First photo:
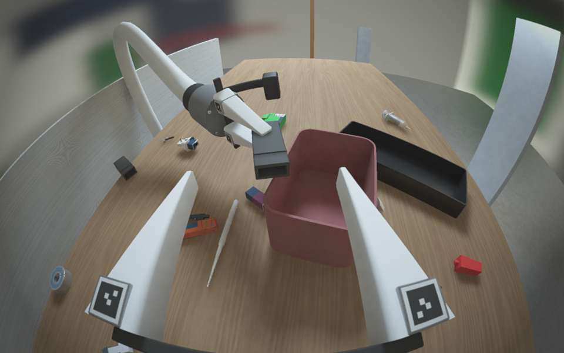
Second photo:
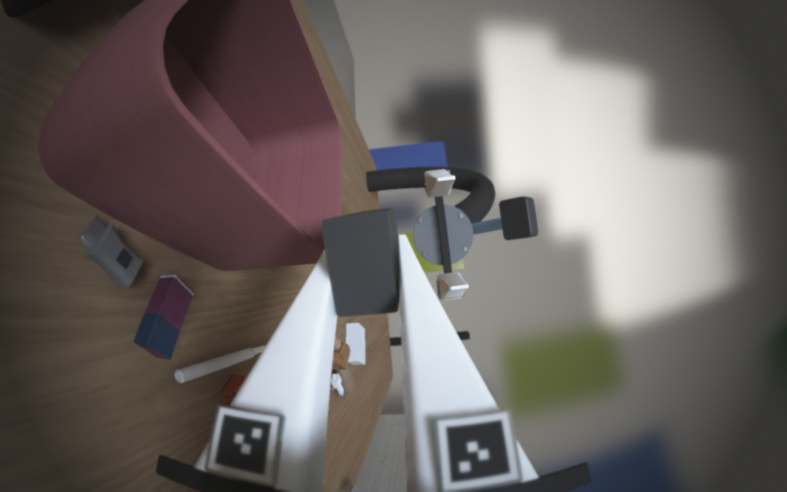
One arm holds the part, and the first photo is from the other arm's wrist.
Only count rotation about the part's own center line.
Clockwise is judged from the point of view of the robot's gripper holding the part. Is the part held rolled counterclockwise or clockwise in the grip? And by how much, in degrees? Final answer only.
counterclockwise, 6°
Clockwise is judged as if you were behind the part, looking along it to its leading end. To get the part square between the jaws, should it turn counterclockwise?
no
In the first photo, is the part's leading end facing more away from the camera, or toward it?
toward
